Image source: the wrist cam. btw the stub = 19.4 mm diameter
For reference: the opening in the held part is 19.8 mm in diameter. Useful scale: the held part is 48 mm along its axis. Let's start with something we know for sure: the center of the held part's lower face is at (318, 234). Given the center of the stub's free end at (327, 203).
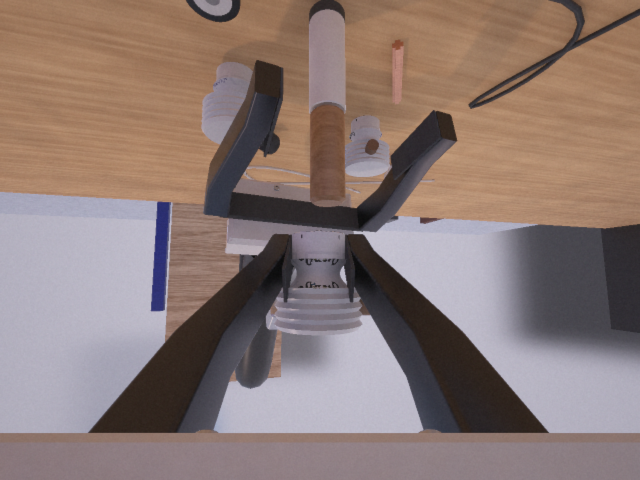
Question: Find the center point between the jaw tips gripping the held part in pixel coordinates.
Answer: (318, 248)
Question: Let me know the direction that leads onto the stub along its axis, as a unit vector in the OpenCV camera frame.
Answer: [0.00, -0.99, 0.11]
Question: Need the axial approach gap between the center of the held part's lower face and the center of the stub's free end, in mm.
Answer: 17.1 mm
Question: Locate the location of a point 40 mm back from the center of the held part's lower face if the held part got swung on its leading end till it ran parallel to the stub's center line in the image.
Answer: (318, 311)
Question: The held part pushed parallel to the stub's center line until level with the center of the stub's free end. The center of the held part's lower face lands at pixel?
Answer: (318, 203)
